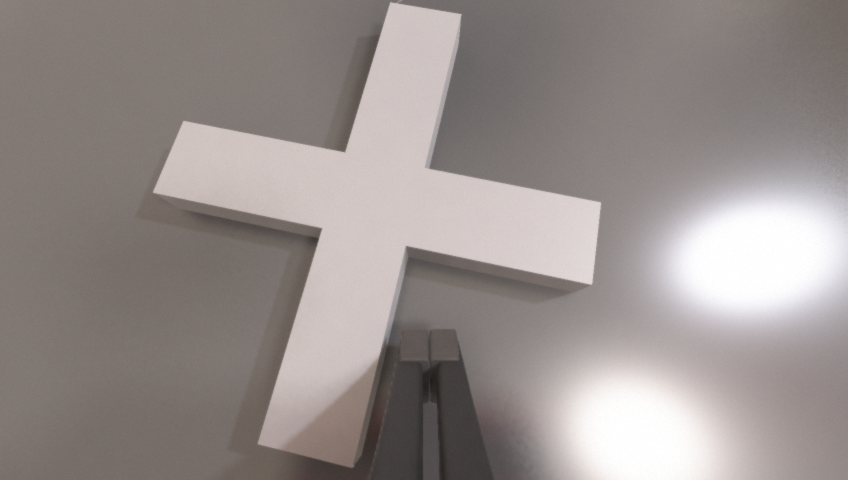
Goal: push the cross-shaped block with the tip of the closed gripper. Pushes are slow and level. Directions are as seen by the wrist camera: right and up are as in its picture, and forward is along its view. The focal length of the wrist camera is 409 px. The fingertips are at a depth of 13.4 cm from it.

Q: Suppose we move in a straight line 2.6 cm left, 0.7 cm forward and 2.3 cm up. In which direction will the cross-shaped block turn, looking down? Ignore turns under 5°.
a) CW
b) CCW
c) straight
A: a

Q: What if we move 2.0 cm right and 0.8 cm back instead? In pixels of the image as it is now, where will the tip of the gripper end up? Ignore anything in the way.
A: (494, 359)
